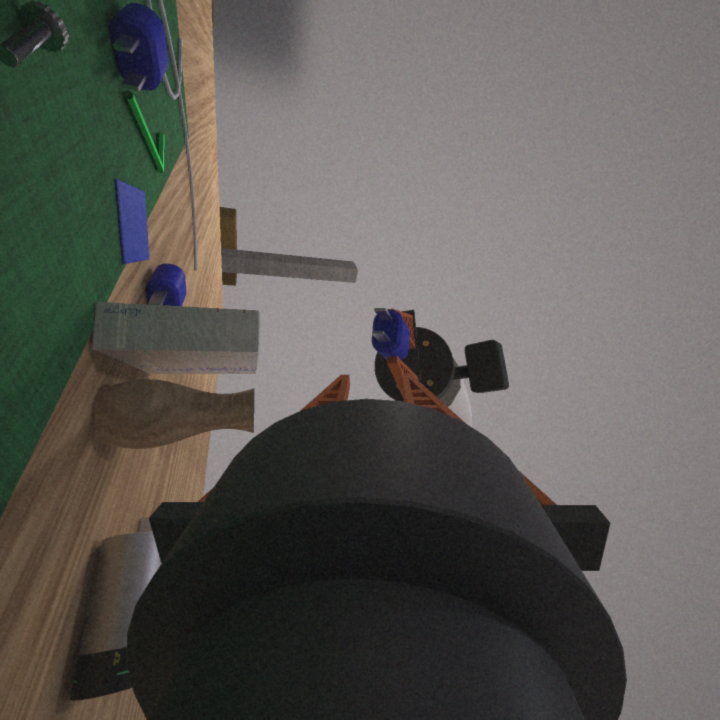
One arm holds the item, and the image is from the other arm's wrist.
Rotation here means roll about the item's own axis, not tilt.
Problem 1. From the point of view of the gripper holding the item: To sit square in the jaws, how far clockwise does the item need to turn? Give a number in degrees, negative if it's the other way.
+9
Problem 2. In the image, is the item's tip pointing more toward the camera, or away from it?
Toward
